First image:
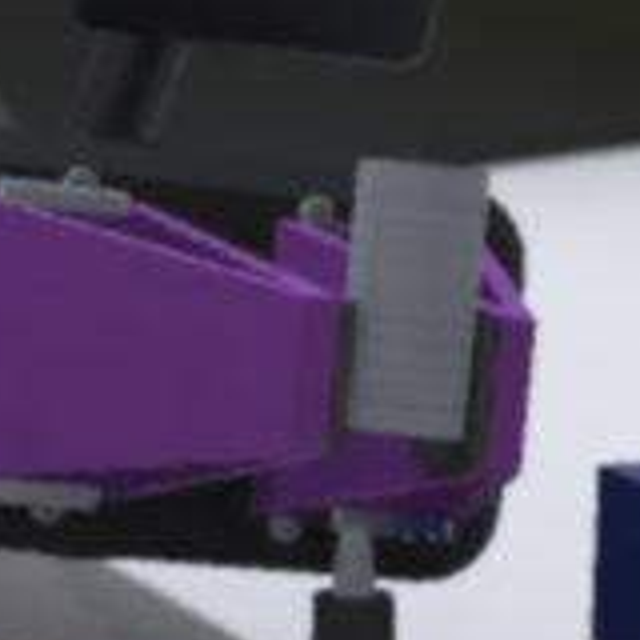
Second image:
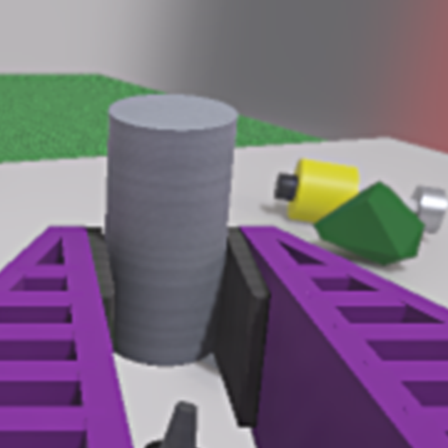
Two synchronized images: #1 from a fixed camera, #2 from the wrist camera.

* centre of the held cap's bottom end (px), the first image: [397, 432]
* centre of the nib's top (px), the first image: [354, 527]
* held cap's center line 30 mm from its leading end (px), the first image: [424, 171]
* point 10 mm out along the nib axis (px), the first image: [355, 440]
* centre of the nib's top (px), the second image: [187, 406]
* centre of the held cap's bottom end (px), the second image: [159, 338]
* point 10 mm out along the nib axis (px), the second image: [200, 338]
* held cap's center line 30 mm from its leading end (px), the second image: [172, 114]
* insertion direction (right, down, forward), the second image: [-0.13, 0.94, 0.31]
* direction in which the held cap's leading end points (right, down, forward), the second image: [0.00, 0.92, 0.40]
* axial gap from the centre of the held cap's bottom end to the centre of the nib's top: 10.3 mm
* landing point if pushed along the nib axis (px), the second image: [145, 409]
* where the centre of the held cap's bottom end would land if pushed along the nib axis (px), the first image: [396, 521]

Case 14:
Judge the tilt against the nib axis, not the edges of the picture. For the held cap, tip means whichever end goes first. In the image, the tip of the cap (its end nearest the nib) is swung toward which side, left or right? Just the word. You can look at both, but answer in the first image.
left

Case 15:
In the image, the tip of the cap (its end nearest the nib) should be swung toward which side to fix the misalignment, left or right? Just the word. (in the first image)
right

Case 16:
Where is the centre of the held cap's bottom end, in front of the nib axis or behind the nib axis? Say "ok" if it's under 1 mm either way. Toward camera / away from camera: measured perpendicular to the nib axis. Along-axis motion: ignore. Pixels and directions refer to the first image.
behind

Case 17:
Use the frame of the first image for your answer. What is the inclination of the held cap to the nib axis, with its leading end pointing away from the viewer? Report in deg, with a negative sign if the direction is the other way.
-8

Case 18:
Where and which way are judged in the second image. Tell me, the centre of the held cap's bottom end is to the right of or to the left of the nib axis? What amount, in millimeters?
left, 5.3 mm

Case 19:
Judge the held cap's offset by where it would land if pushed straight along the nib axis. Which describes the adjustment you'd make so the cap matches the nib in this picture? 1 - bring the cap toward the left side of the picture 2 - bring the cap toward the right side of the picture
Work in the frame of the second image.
2
